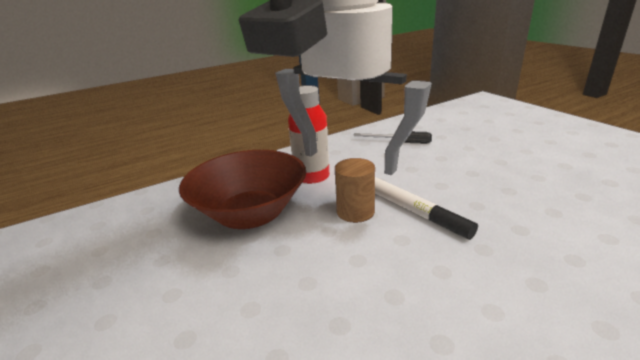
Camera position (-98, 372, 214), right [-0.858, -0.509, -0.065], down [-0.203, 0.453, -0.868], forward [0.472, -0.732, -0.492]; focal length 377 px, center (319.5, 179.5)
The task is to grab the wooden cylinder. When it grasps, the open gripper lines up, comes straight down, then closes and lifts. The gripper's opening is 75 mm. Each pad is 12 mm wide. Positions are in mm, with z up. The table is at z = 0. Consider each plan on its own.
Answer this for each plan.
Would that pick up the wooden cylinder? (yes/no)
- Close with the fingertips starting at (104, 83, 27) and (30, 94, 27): no
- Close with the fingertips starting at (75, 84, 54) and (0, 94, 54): no
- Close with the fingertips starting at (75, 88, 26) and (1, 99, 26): yes
